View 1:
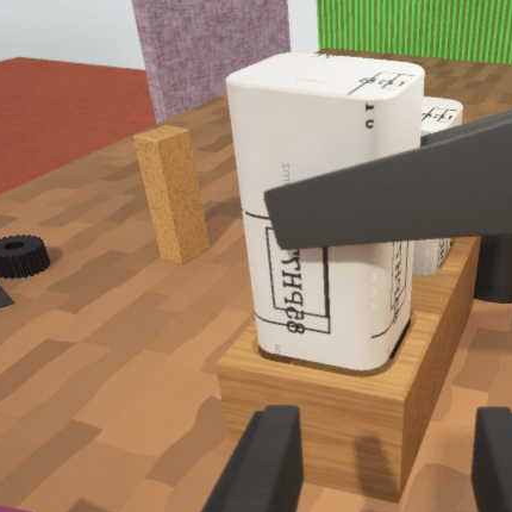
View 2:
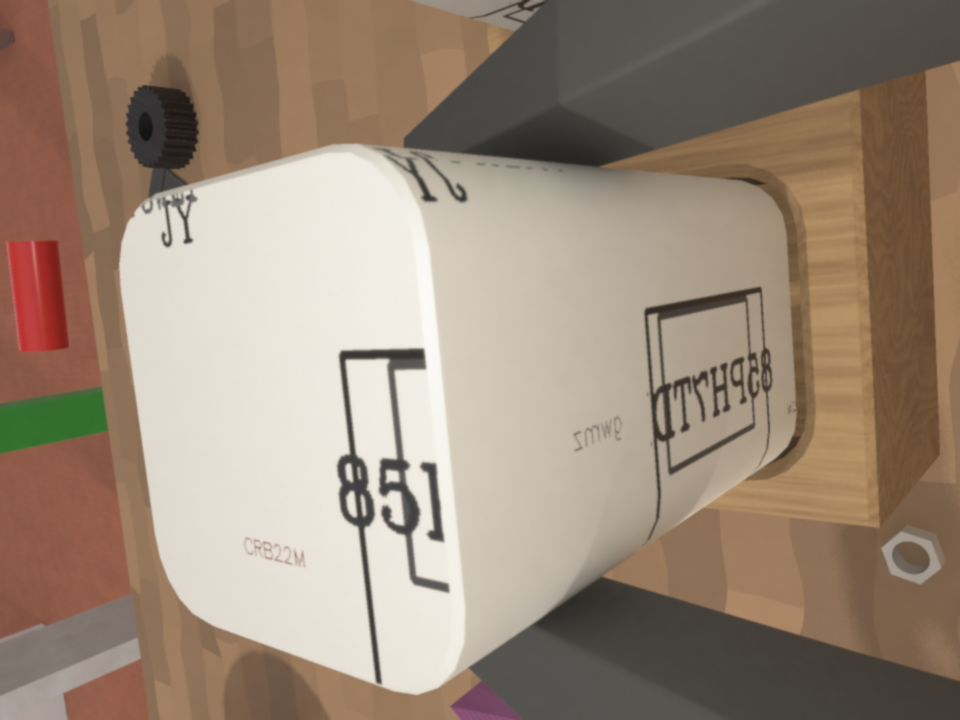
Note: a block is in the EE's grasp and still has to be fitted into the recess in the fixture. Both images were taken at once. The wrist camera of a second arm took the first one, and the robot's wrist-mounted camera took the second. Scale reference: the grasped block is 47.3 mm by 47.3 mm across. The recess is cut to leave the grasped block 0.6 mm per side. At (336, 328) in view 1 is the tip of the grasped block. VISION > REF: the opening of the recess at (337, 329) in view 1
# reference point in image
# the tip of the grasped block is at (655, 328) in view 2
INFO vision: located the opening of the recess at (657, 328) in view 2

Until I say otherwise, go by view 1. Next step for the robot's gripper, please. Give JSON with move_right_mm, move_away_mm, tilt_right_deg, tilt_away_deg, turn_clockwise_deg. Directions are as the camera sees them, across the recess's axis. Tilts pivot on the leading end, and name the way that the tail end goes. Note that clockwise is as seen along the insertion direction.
{"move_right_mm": 0.0, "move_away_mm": 0.0, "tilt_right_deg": 0, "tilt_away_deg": 0, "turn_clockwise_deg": 0}
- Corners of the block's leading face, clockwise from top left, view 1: (302, 290), (412, 309), (378, 374), (252, 349)
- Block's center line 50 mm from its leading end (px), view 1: (333, 191)
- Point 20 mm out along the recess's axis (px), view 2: (598, 342)
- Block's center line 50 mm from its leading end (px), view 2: (477, 370)
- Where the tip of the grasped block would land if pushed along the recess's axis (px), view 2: (656, 328)
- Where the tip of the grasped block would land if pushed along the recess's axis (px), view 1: (336, 329)
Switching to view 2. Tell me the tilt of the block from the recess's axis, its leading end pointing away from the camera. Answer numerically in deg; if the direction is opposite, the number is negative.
0
